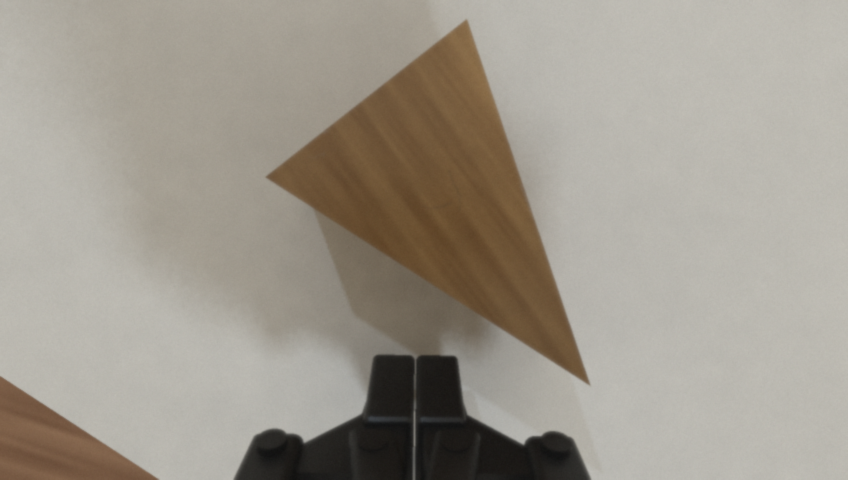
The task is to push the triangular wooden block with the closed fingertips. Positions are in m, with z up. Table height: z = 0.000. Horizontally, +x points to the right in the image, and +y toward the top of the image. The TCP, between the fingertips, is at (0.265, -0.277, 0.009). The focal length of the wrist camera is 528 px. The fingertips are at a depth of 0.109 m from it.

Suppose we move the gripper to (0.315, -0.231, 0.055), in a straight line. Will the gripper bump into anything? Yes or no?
Yes
